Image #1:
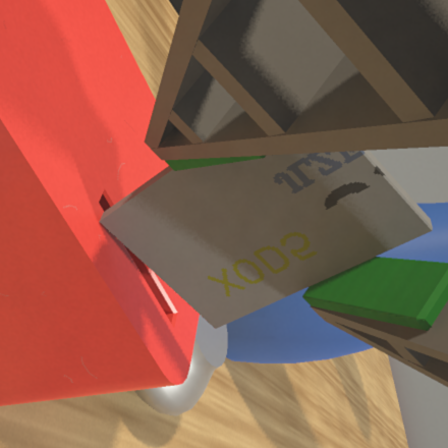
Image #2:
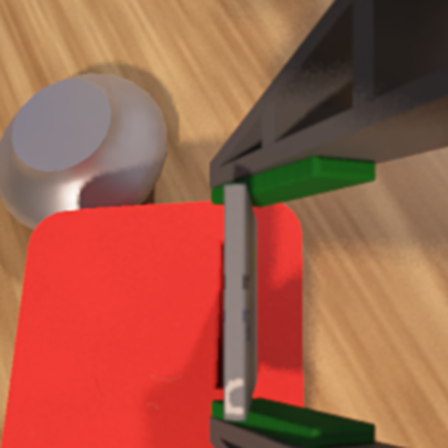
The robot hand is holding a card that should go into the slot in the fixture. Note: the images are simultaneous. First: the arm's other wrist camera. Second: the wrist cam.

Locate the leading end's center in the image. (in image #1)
(159, 272)
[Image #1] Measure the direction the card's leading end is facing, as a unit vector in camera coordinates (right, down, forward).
[-0.63, 0.47, 0.62]
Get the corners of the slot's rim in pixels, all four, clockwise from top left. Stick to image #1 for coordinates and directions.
(105, 192), (176, 312), (173, 324), (100, 203)
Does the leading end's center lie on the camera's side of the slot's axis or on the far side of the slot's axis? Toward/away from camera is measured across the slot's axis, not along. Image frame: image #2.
camera's side
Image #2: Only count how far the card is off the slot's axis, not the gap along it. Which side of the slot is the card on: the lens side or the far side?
the lens side
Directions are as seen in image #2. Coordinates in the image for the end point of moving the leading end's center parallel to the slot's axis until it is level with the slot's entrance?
(251, 310)
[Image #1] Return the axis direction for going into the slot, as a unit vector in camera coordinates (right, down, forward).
[-0.82, 0.25, 0.51]
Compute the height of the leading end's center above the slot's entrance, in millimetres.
3.8
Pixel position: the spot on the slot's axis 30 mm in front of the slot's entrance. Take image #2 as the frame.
(201, 232)
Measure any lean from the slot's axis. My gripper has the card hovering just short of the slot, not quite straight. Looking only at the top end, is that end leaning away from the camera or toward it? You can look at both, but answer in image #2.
Toward the camera.
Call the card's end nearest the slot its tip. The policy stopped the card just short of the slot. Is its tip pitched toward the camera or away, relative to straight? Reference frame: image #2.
Its tip is pitched away from the camera.
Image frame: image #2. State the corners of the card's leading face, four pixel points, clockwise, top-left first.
(242, 223), (257, 222), (257, 382), (242, 381)
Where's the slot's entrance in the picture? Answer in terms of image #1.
(140, 261)
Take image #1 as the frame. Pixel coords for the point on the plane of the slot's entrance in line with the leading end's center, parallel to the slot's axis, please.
(136, 277)
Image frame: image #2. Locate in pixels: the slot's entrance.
(227, 310)
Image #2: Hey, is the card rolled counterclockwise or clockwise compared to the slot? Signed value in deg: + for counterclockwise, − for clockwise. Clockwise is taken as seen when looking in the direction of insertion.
0
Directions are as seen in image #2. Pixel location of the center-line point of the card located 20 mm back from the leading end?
(241, 302)
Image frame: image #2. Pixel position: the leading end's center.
(249, 302)
